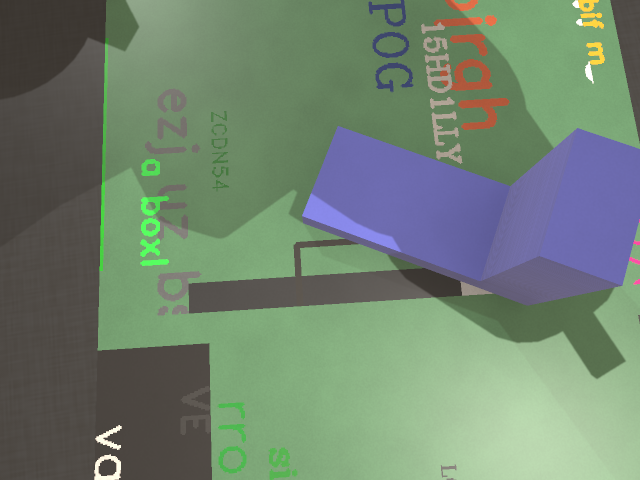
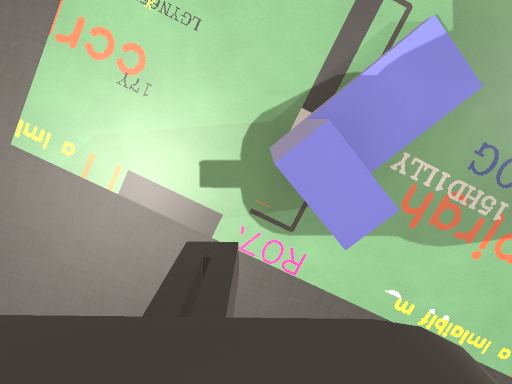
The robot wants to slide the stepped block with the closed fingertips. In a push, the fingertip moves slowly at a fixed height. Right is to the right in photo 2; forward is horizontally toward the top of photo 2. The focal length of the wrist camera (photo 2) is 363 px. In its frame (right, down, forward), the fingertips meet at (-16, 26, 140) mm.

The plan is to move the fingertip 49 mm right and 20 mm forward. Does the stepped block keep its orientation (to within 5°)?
No

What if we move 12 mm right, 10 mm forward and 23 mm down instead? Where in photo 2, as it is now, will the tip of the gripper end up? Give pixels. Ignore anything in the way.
(246, 217)

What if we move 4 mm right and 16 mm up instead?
(217, 276)

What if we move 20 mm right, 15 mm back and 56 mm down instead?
(263, 246)

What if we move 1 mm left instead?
(209, 258)

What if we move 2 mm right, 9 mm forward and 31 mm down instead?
(225, 215)

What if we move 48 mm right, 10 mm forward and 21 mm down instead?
(329, 219)

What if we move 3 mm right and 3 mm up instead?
(220, 261)

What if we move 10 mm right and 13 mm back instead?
(240, 290)
